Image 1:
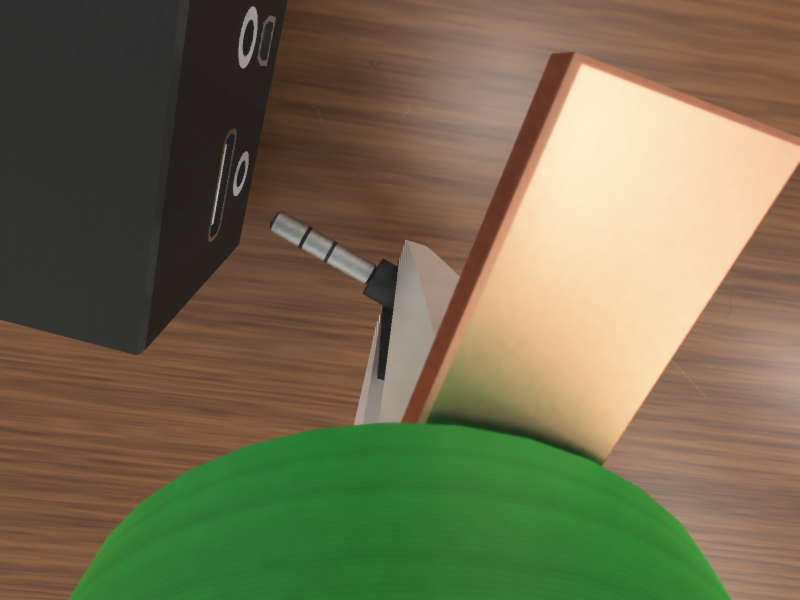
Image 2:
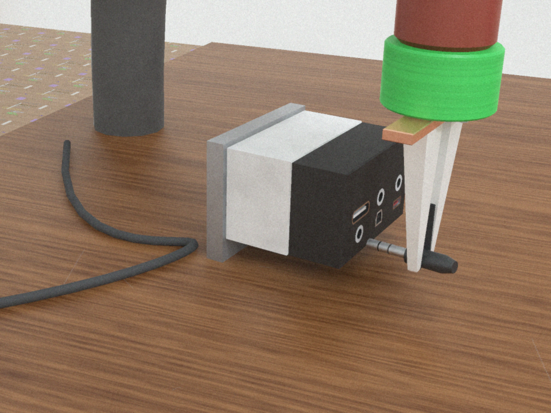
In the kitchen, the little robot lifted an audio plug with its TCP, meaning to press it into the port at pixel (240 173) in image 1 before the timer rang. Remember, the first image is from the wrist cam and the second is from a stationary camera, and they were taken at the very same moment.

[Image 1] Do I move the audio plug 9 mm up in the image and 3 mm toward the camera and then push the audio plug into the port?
Not yet. Swing the audio plug's tail end 13 degrees up in the image, pivoting on its leading end. Then make that move, and push it straight in.
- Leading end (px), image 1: (273, 219)
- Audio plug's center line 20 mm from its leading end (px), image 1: (340, 257)
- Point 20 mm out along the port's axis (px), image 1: (318, 198)
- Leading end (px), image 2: (368, 242)
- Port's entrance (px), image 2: (359, 233)
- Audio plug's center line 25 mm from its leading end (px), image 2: (401, 252)
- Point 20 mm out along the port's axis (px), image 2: (388, 241)
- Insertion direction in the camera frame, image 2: [-0.87, -0.22, 0.45]
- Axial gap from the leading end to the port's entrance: 10 mm
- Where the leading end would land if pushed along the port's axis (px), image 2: (353, 239)
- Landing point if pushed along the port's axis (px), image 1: (234, 207)
